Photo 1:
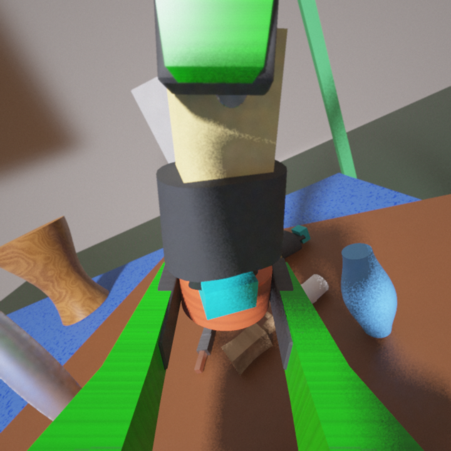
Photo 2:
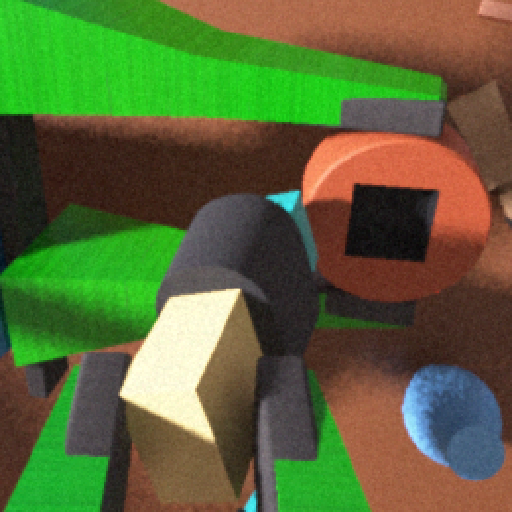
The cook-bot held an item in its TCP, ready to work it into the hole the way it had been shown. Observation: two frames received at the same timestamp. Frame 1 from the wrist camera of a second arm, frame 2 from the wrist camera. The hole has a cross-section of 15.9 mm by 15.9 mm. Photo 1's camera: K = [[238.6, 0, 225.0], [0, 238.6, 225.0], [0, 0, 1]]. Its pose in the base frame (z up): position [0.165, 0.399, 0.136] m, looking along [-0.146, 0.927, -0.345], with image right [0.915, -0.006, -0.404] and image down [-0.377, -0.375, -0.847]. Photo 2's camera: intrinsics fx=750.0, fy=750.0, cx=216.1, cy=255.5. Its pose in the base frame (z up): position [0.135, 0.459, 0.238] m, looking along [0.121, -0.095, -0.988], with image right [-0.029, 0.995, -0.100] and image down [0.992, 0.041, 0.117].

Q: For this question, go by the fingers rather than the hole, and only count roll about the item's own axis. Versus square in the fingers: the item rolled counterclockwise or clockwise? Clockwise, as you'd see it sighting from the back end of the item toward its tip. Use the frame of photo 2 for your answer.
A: Counterclockwise

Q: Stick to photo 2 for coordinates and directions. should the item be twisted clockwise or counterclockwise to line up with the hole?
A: clockwise

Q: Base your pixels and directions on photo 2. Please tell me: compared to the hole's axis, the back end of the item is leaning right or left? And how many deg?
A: 9 degrees left

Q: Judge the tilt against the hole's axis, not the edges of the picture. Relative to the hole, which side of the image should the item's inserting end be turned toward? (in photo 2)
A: Left
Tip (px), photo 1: (224, 295)
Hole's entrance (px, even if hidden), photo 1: (223, 264)
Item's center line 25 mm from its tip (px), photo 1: (223, 222)
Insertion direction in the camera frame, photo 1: [-0.01, 0.93, 0.37]
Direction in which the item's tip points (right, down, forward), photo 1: [0.01, 0.85, 0.52]
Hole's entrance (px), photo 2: (390, 223)
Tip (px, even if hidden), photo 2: (275, 228)
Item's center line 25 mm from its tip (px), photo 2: (244, 297)
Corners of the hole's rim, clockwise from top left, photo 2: (354, 183), (440, 189), (425, 262), (343, 255)
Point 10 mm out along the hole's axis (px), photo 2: (395, 250)
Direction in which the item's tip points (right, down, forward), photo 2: [0.27, -0.49, 0.83]
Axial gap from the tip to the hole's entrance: 3 mm
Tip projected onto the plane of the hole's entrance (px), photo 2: (275, 220)
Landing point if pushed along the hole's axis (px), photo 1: (224, 303)

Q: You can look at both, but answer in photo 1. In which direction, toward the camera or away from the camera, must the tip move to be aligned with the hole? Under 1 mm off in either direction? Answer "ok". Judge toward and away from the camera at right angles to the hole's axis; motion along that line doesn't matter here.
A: Away
